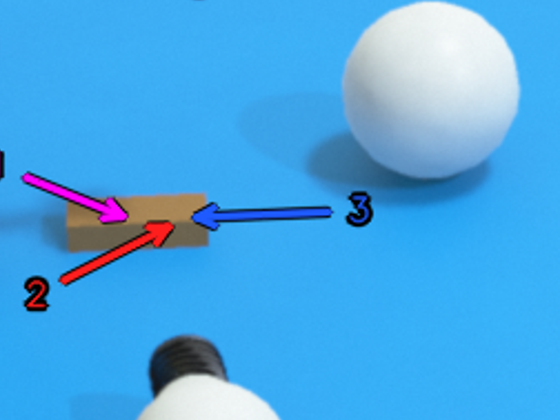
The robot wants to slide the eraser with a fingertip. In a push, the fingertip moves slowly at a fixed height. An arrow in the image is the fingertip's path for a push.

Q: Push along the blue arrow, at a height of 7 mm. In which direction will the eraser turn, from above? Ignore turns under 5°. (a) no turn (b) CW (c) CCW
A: a
